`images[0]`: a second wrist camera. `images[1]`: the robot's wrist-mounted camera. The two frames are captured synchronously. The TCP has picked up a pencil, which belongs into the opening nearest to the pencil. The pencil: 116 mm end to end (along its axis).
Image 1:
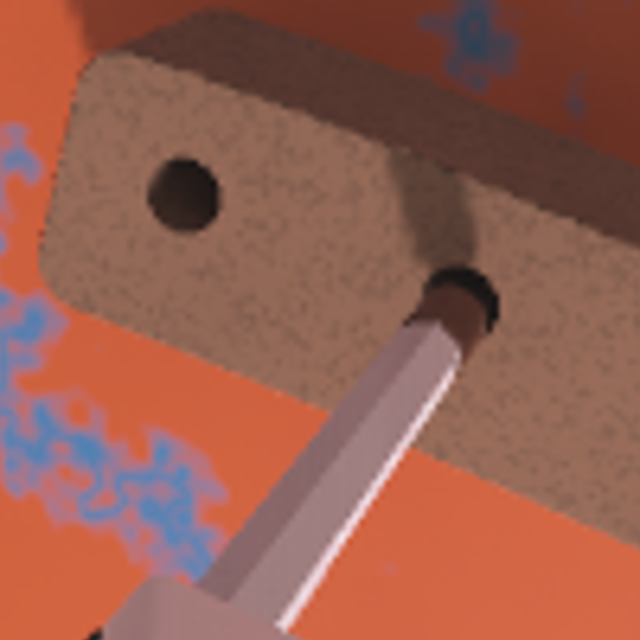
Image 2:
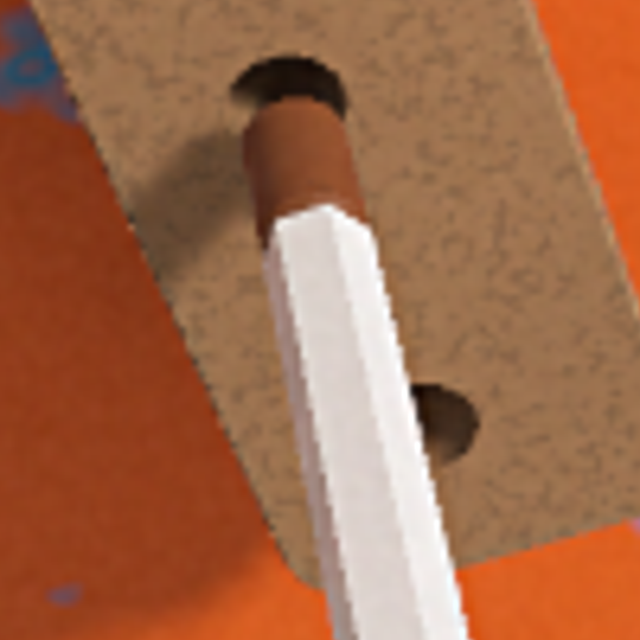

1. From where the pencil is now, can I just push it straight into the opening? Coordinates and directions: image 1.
Yes. It's lined up and straight, so guide it straight in.
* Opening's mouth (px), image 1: (459, 305)
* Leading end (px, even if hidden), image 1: (454, 316)
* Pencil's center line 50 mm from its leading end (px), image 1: (300, 527)
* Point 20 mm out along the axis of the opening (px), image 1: (411, 370)
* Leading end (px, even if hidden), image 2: (291, 131)
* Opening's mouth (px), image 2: (285, 105)
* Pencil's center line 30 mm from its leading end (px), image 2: (362, 460)
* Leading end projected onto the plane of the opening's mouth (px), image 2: (286, 103)
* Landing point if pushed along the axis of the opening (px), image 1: (460, 306)
